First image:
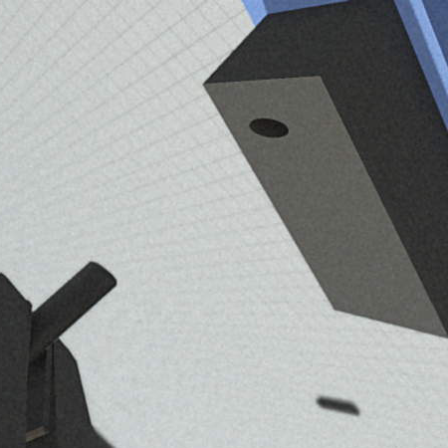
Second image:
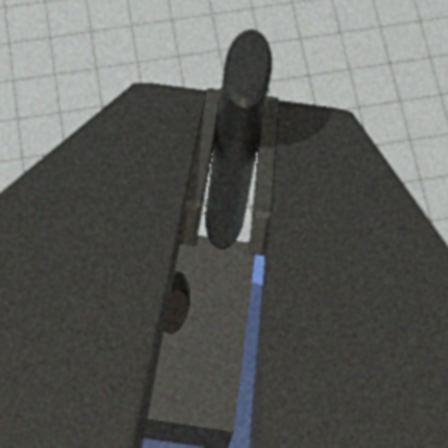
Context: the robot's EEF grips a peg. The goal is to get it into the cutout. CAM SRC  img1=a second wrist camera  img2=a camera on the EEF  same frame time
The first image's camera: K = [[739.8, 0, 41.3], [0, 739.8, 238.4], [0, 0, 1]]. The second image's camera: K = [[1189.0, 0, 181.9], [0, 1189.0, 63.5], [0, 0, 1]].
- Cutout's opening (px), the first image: x=268, y=128
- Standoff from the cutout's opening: 39 mm
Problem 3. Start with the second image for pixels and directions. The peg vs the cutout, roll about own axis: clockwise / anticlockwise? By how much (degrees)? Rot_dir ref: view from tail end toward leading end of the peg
0.0°
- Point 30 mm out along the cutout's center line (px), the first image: x=159, y=253
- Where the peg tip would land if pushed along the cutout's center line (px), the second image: x=213, y=305
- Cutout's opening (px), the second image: x=173, y=302
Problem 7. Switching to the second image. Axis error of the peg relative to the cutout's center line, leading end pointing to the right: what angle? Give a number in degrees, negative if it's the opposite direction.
-2.3
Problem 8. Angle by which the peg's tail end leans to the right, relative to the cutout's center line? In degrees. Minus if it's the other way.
2.3
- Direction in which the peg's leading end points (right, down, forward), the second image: [-0.05, 0.58, 0.81]
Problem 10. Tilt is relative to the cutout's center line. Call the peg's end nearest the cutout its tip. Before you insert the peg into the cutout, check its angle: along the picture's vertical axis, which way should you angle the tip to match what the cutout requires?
Up
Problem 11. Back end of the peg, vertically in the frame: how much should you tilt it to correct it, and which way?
10.9°, down
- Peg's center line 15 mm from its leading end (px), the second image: x=237, y=137
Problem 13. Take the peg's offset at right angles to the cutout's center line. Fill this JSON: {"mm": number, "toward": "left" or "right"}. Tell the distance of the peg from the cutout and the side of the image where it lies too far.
{"mm": 5, "toward": "right"}
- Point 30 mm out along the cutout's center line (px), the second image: x=173, y=236
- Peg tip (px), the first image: x=105, y=271
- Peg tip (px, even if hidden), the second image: x=224, y=216
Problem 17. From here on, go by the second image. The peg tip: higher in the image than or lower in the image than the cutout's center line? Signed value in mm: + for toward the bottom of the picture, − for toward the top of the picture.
0
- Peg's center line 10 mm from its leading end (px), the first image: x=55, y=315
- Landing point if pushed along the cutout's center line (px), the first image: x=253, y=103
